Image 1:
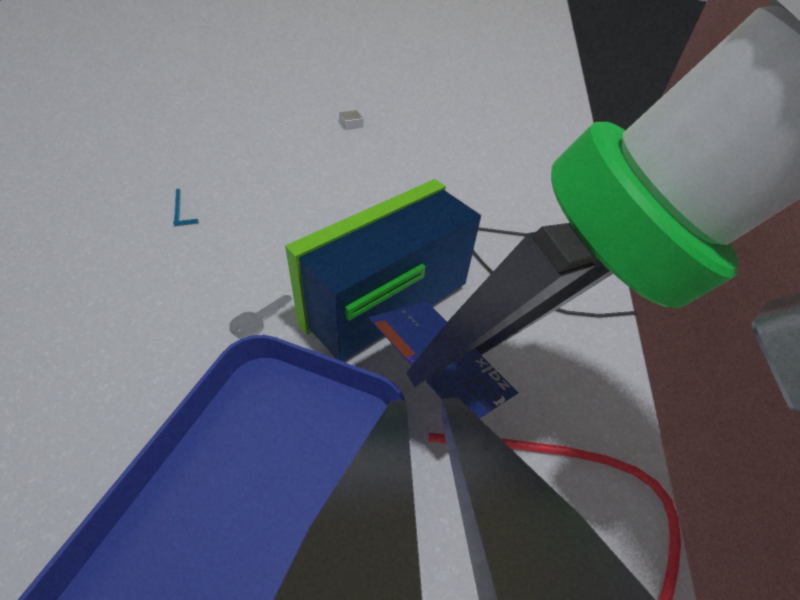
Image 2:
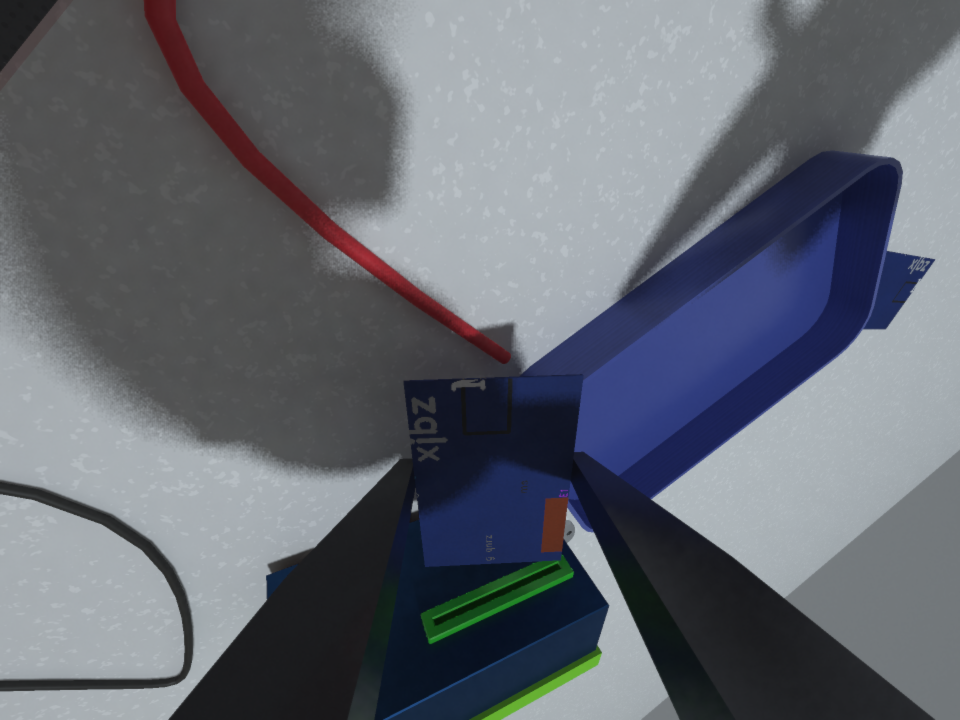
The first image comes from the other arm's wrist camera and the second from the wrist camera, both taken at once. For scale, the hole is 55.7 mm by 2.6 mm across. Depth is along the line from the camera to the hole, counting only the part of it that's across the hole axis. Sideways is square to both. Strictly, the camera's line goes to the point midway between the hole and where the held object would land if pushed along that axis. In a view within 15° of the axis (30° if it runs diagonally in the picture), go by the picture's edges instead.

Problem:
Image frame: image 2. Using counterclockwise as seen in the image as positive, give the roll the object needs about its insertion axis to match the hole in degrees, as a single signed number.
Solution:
21

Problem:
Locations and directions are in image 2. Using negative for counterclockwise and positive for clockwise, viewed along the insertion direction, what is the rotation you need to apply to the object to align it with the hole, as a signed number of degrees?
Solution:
-21°

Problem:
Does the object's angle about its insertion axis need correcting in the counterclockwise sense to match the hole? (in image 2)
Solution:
Yes.

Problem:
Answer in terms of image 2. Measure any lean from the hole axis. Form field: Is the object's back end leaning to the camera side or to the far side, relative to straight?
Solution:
The back end leans 4° to the far side.

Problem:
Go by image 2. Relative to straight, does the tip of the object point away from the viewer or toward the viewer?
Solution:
toward

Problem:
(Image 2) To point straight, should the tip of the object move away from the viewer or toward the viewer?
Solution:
away

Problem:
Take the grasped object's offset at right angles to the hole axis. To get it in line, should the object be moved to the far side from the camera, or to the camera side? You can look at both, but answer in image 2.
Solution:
To the camera side, 5.6 mm.

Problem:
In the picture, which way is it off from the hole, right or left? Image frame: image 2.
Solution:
left

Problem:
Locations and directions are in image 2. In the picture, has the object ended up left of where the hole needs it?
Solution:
Yes

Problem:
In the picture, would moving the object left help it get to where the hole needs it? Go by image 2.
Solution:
No
